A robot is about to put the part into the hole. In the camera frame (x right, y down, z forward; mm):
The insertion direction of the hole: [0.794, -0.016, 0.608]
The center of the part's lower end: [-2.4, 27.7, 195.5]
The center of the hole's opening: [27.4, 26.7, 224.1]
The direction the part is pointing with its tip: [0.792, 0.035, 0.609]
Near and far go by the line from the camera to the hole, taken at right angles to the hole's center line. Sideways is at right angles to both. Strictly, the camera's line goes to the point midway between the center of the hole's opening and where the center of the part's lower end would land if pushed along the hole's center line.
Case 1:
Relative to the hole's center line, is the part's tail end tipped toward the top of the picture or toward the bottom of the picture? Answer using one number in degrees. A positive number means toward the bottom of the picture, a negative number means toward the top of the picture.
-3
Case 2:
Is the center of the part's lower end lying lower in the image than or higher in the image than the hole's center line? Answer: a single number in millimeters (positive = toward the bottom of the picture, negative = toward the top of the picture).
1.2
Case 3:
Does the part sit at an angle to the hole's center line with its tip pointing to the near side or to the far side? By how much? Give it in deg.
far side, 1°
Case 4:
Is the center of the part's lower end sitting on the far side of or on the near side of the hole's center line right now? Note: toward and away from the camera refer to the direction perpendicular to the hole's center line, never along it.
near side
